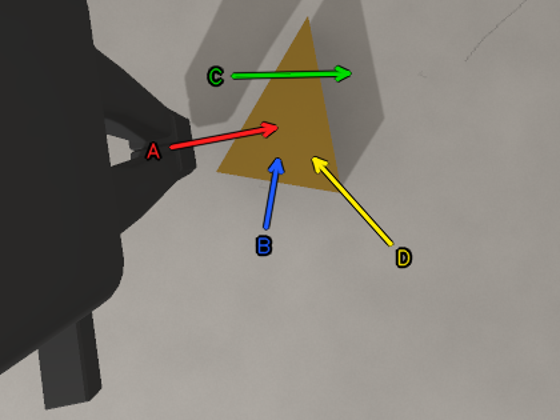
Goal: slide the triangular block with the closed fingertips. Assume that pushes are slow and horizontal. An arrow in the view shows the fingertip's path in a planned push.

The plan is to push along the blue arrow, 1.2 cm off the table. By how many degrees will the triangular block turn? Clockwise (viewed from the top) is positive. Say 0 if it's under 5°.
0
